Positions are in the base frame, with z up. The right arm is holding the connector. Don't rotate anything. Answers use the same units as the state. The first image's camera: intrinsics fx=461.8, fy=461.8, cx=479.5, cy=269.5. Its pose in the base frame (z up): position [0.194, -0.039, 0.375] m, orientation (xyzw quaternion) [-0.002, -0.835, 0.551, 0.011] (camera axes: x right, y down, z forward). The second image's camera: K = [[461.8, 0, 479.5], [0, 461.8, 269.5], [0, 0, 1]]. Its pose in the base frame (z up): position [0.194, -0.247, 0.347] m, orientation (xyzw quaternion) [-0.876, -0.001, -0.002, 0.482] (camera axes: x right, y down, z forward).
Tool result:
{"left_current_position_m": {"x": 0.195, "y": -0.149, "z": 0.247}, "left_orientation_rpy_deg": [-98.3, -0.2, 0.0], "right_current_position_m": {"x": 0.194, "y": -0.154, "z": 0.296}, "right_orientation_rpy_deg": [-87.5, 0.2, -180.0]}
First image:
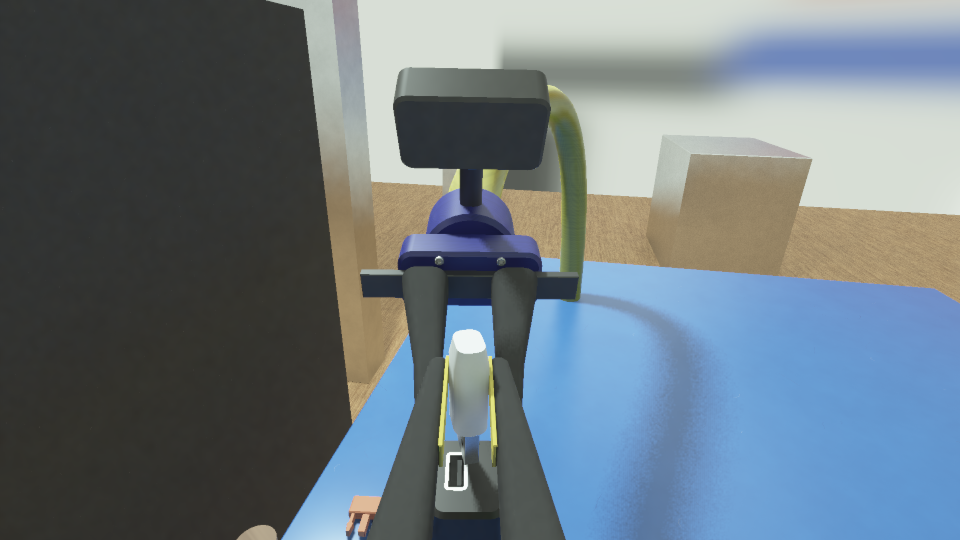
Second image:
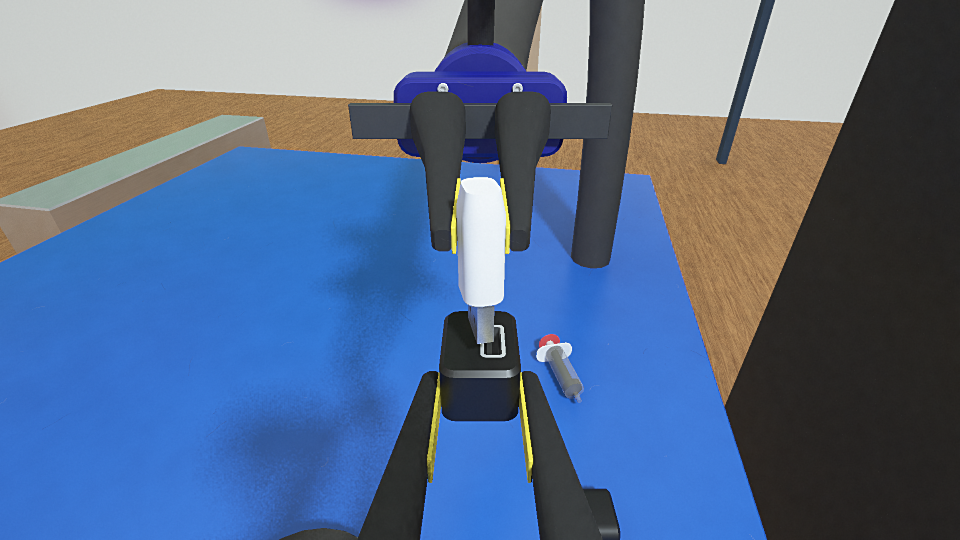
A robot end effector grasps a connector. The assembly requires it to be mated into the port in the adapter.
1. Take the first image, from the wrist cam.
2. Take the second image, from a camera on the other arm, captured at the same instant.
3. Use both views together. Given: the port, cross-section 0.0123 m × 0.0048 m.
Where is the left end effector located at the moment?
{"x": 0.195, "y": -0.149, "z": 0.247}
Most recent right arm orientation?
[-87.5, 0.2, -180.0]
